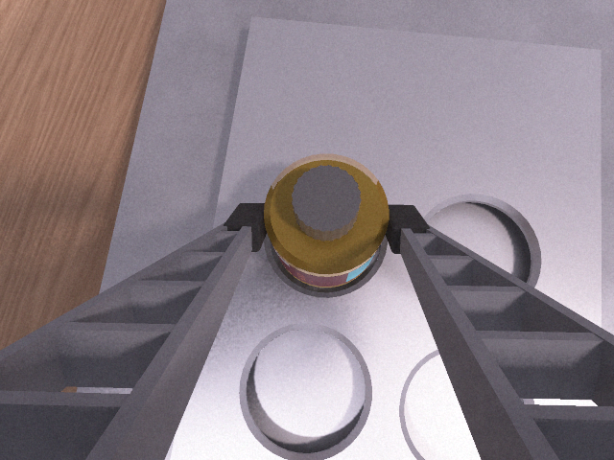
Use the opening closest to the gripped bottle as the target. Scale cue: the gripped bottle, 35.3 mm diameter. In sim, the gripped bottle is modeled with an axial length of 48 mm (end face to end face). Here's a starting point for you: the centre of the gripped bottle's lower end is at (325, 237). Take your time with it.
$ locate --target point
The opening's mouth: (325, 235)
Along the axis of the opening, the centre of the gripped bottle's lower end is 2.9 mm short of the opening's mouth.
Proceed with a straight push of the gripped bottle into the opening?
Yes. It's lined up and straight, so push it straight in.
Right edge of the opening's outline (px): (382, 235)
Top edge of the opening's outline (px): (325, 182)
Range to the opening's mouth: 17.5 cm
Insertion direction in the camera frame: [0.04, 0.23, 0.97]
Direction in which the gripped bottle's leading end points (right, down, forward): [0.03, 0.23, 0.97]
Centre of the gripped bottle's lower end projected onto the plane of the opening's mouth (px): (325, 239)
